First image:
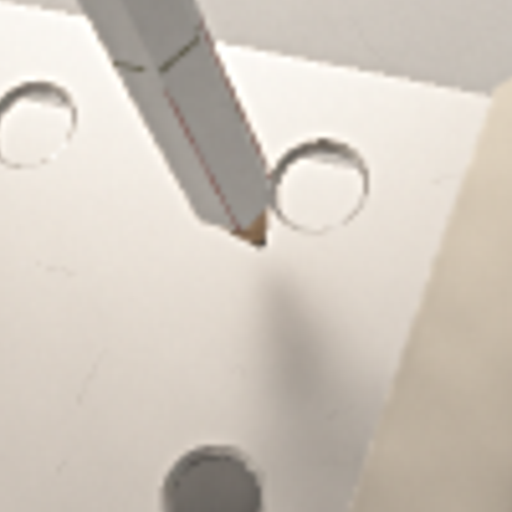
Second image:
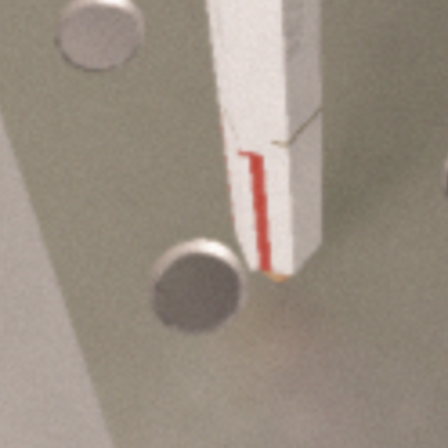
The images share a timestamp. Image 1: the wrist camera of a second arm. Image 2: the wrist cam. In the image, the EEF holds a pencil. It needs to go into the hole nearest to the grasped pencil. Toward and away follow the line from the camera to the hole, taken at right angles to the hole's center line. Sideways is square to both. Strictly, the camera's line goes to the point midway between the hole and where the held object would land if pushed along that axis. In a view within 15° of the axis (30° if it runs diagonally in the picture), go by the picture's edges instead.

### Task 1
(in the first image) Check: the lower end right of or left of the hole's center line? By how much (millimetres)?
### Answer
Left, 8.1 mm
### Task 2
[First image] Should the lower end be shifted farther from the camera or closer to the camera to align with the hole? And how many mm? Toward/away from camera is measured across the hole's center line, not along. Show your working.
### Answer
The first image: lower end at (261, 244), hole at (318, 185)
The second image: lower end at (280, 280), hole at (197, 287)
Let g be the gap along the axis, d the offset away from the first image's camera, and s the offset to the right in the first image
s ≈ -8.1 mm
In the first image it looks -3.3 mm out along the axis: 0.49 g + 0.87 d + 0.04 s = -3.3
In the second image it looks -0.8 mm out along the axis: 0.37 g - 0.73 d + 0.58 s = -0.8
Solving: g = 1.8 mm, d = -4.4 mm
So: Farther, 4.4 mm
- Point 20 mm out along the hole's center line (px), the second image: (184, 213)
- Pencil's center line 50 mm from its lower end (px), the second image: (266, 57)
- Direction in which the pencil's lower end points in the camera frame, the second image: [0.07, 0.49, 0.87]
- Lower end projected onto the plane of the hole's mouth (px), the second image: (281, 286)
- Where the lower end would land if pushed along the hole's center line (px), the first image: (264, 251)
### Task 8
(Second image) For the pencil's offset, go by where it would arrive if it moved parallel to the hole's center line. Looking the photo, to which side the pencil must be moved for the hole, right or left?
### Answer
Left
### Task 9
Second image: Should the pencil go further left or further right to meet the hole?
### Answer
left
